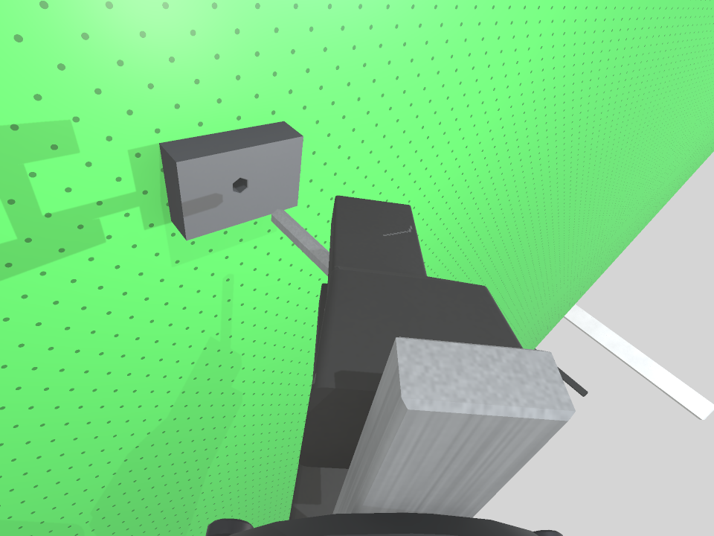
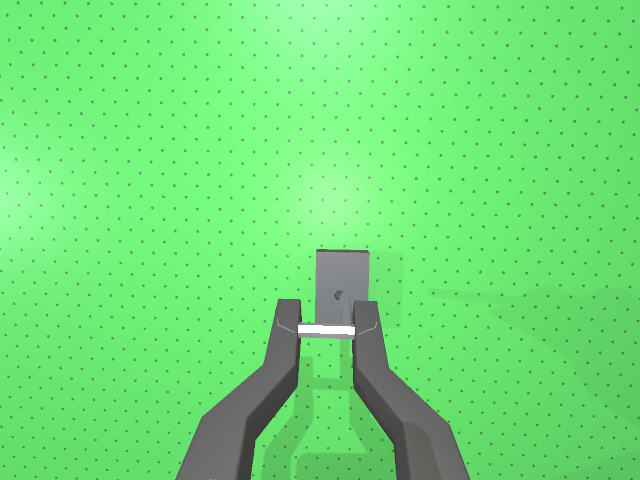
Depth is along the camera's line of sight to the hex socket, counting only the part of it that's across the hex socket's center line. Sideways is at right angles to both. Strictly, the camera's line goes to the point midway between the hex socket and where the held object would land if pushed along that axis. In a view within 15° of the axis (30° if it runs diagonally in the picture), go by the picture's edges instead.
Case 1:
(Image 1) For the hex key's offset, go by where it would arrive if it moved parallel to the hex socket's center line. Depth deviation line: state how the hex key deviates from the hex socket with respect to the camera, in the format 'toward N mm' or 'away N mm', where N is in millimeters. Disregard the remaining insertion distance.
away 3.8 mm

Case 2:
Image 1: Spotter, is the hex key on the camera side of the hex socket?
No

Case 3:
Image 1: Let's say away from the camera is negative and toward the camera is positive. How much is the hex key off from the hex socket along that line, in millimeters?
-3.8 mm
